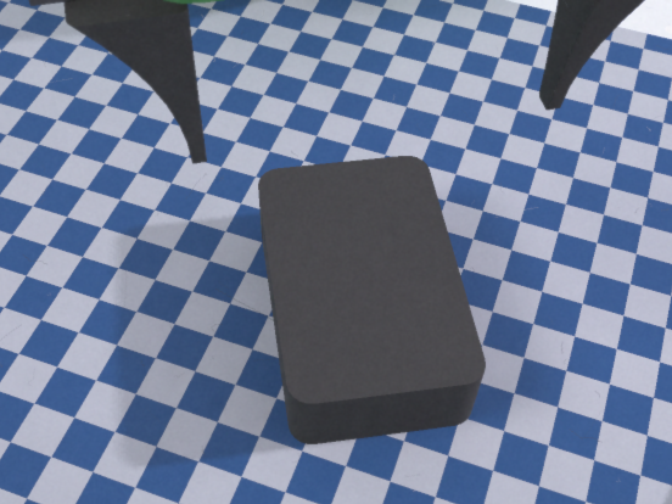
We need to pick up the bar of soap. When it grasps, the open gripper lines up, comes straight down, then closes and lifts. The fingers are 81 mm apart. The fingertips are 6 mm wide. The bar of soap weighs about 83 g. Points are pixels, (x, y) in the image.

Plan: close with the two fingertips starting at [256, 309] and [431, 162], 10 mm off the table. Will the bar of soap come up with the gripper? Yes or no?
No
